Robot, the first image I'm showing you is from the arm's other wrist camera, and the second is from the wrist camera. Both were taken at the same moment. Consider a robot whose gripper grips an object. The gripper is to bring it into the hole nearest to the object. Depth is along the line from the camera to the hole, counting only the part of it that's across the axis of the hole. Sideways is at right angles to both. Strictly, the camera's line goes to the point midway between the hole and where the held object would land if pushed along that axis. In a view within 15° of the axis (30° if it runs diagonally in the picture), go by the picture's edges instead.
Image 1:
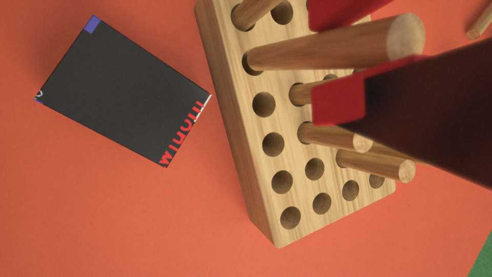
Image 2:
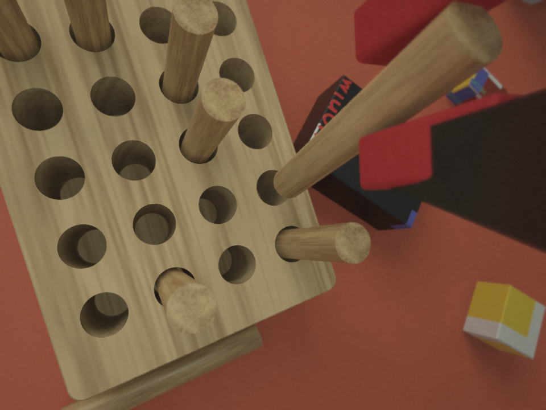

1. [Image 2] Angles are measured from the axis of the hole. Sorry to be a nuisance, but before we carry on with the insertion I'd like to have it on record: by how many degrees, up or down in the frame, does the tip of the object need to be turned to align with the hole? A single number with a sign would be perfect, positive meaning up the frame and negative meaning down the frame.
+7°
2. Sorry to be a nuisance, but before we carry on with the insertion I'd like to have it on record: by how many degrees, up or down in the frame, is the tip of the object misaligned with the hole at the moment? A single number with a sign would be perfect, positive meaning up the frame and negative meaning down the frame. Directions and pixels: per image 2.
-7°
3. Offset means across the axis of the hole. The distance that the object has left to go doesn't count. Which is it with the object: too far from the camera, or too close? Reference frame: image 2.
Too far from the camera, 1.7 mm.
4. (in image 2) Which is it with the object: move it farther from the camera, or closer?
Move it closer to the camera, 1.7 mm.
